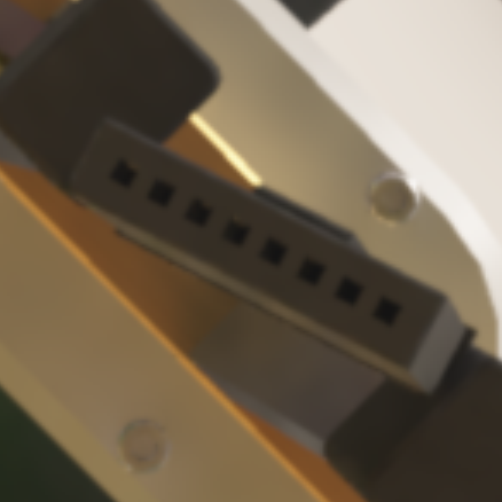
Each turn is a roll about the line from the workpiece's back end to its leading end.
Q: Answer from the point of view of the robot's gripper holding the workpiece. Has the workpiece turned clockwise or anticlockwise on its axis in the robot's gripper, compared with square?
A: clockwise
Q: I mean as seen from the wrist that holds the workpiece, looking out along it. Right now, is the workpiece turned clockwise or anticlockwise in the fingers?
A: clockwise
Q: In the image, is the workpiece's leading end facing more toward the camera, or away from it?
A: toward
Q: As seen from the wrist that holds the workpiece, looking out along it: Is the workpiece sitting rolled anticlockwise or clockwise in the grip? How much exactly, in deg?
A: clockwise, 17.7°
